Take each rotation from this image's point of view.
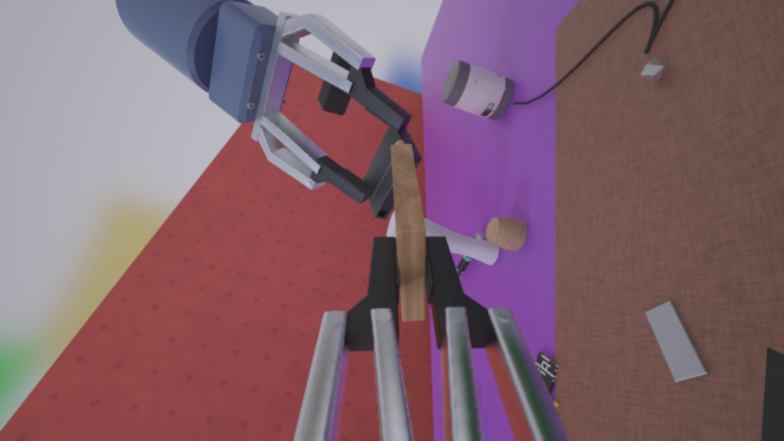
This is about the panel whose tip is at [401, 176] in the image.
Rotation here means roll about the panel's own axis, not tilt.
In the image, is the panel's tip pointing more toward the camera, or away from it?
Away
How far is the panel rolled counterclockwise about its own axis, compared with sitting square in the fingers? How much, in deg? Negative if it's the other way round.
4
